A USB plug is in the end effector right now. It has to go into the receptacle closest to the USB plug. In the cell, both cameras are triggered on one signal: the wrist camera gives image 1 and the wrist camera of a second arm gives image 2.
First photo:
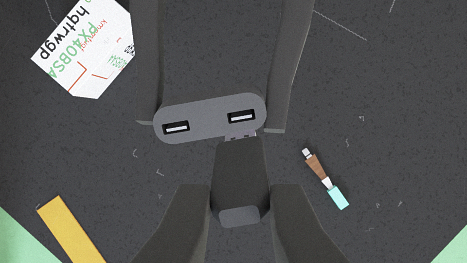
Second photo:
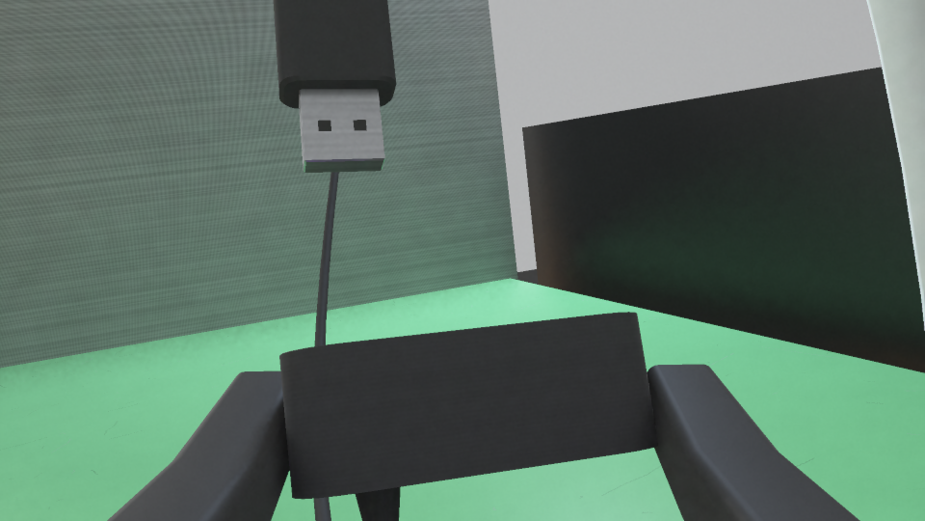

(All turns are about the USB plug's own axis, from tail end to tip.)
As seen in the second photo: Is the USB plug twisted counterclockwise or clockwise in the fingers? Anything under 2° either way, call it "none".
Clockwise

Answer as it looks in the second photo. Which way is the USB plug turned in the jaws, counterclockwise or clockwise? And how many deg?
Clockwise, 12°

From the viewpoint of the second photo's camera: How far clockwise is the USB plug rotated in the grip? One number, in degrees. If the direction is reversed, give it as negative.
12

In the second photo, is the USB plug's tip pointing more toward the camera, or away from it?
Toward

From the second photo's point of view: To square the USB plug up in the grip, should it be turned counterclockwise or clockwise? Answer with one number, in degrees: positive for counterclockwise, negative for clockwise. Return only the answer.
12
